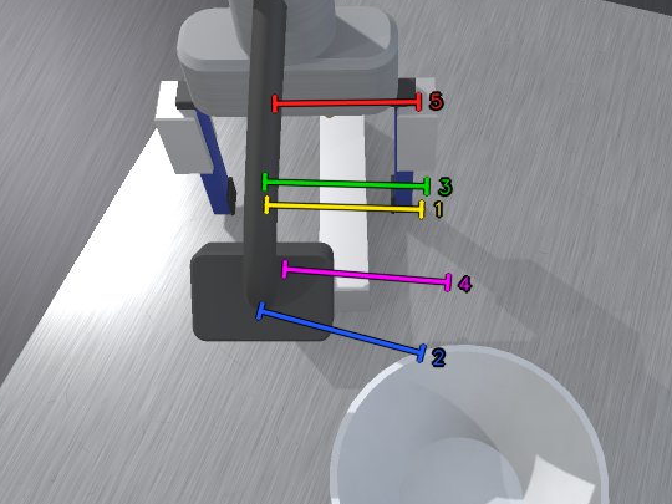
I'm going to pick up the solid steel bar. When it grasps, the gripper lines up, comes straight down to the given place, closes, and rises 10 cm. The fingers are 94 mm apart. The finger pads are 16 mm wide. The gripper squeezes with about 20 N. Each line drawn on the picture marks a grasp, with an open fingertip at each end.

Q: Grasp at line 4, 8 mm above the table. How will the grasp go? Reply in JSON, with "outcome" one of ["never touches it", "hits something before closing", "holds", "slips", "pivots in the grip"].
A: {"outcome": "pivots in the grip"}
